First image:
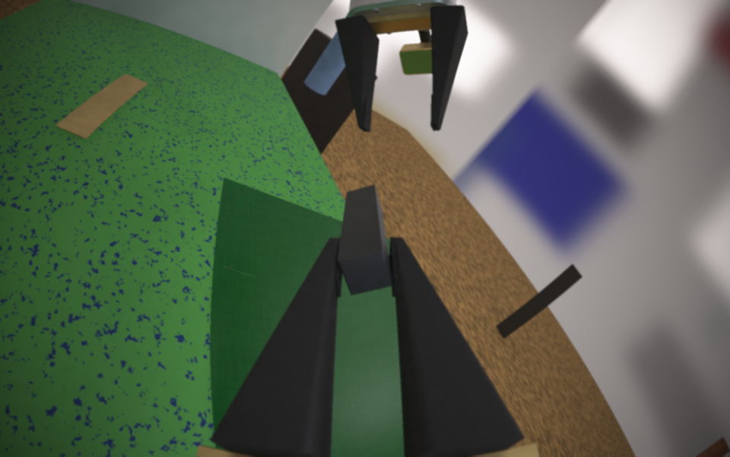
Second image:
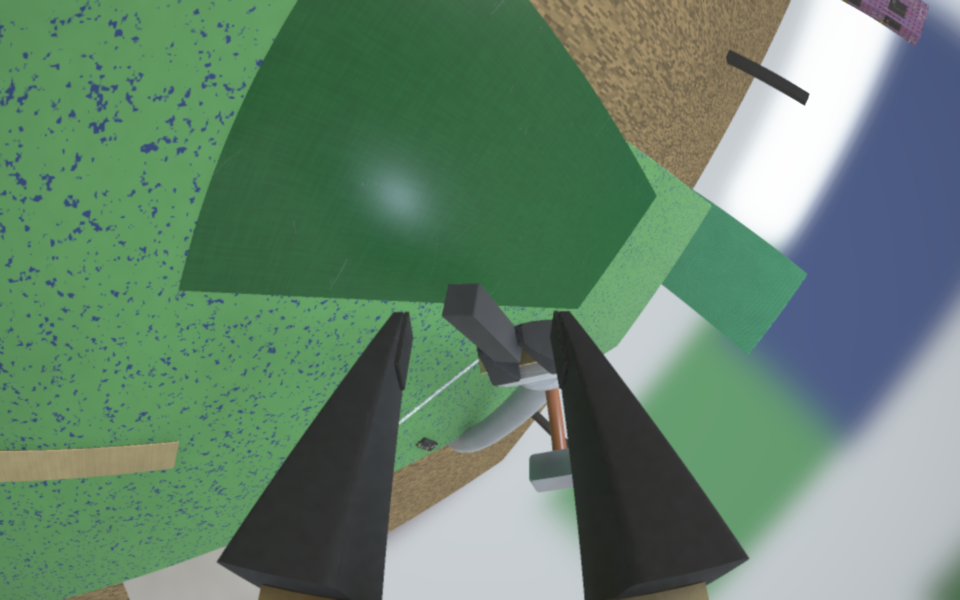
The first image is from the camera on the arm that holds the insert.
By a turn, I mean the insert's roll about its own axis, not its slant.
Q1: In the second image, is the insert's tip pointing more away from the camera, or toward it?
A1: Toward
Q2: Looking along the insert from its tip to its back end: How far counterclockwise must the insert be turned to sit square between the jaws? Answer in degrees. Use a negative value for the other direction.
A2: 15.5
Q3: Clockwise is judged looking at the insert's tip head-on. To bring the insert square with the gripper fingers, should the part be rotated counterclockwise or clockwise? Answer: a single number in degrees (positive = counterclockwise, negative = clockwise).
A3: 15.5
